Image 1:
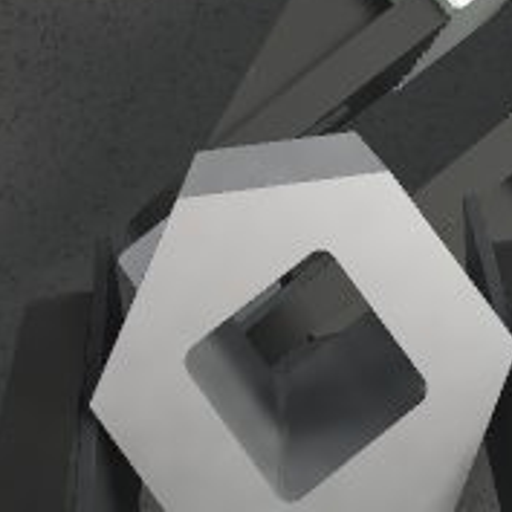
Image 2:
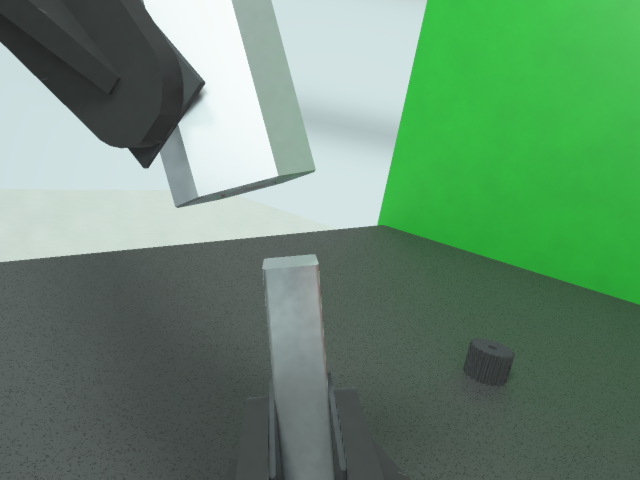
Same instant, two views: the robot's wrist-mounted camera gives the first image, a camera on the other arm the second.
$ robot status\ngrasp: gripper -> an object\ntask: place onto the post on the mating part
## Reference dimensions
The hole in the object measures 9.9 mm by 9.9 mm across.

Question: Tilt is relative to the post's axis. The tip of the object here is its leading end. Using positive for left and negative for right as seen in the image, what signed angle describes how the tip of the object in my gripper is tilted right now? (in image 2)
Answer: -10°
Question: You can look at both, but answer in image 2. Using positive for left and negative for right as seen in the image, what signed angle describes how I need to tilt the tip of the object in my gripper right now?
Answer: 10°
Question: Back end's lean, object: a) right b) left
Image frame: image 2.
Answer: b
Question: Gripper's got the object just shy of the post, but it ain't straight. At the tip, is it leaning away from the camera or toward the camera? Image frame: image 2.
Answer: Toward
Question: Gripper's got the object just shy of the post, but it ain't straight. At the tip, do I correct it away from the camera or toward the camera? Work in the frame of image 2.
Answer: Away
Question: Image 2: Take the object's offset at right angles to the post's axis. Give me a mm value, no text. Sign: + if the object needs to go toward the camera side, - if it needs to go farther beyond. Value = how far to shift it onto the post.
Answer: -5.0
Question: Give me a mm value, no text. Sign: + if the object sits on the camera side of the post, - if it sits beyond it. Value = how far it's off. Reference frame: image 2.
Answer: 5.0
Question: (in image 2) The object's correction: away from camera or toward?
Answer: Away from the camera.
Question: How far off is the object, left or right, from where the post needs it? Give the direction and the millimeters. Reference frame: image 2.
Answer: 6.2 mm left
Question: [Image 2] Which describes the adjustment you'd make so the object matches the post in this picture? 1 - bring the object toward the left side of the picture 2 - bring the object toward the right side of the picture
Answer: 2
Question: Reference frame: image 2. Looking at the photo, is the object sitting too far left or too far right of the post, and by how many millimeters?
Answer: Too far left, 6.2 mm
